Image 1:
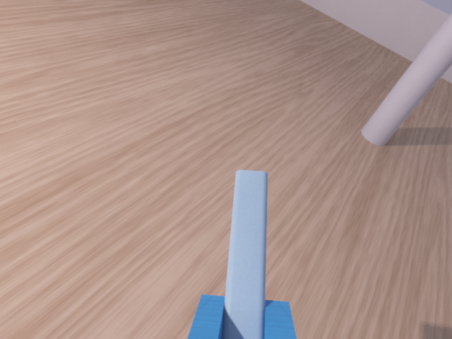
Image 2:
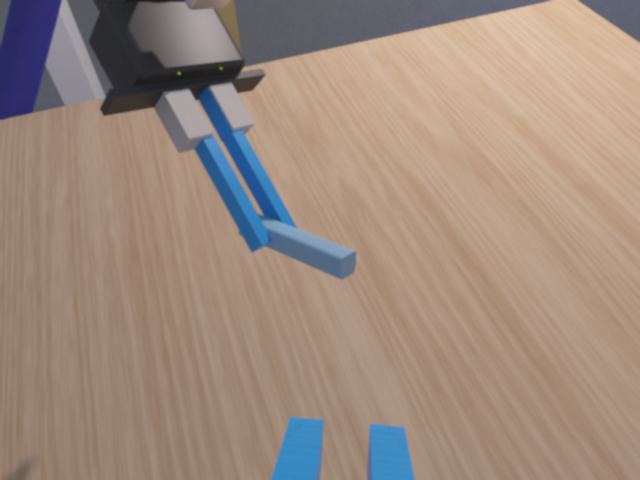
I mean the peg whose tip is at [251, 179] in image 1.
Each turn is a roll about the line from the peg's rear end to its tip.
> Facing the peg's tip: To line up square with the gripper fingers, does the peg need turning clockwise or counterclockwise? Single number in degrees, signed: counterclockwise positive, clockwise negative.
0
